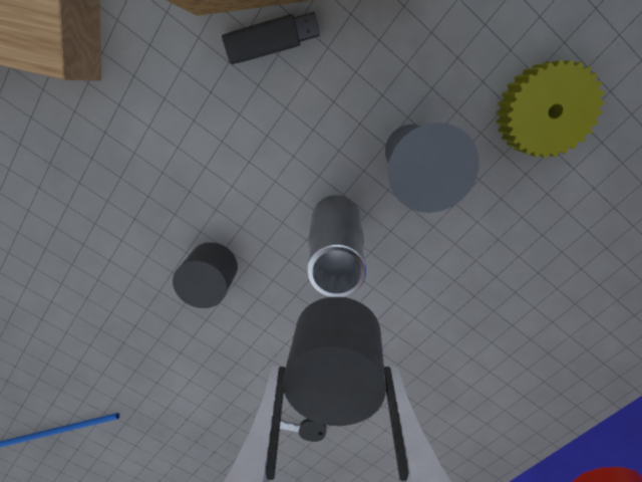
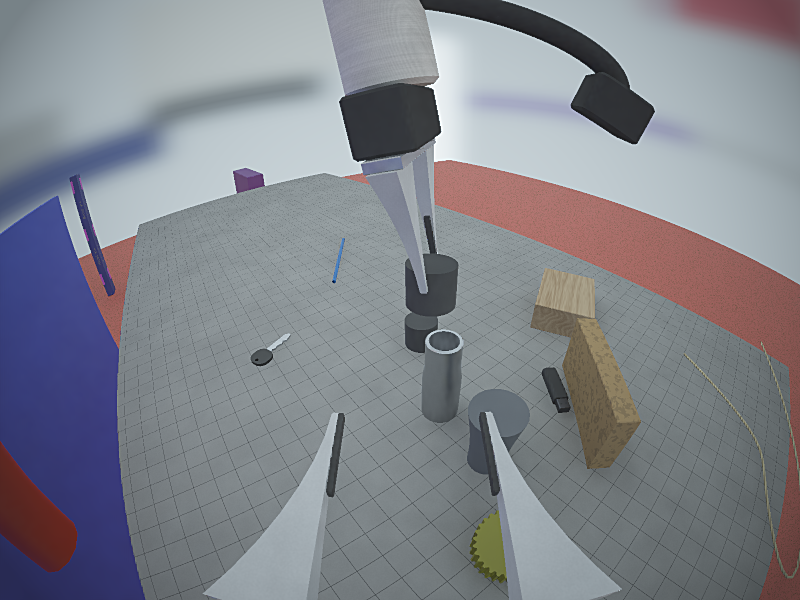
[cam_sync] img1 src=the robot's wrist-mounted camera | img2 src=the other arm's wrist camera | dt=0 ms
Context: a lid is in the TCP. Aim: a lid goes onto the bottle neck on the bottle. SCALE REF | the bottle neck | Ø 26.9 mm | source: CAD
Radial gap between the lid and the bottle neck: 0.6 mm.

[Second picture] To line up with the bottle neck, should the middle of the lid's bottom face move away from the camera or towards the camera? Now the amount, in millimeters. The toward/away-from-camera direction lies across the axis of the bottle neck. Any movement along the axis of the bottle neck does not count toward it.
Towards, 1.0 mm
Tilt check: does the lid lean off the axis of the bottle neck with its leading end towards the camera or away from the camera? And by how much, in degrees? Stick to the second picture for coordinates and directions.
Towards, 3.3°
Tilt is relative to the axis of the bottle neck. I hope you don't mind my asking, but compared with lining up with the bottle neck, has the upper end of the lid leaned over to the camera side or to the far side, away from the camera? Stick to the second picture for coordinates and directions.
Far side
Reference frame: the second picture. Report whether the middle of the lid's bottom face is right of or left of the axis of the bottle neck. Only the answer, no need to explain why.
Left
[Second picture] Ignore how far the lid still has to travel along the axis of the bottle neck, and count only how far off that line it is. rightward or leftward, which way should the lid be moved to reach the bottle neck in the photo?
rightward
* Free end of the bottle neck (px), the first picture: [336, 272]
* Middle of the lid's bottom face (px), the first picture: [338, 332]
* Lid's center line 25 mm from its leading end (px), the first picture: [334, 380]
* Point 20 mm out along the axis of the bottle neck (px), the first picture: [336, 296]
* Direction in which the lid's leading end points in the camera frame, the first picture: [0.09, -0.39, 0.92]
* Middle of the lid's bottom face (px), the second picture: [430, 303]
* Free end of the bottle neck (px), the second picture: [444, 340]
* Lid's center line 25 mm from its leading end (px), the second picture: [431, 268]
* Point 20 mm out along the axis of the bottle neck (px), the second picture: [445, 317]
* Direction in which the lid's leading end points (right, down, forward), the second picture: [0.01, 0.88, 0.48]
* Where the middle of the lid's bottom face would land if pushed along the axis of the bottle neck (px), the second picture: [429, 339]
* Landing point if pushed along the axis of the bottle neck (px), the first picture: [337, 292]
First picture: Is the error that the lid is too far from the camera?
Yes
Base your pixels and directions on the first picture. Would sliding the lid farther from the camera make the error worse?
Yes
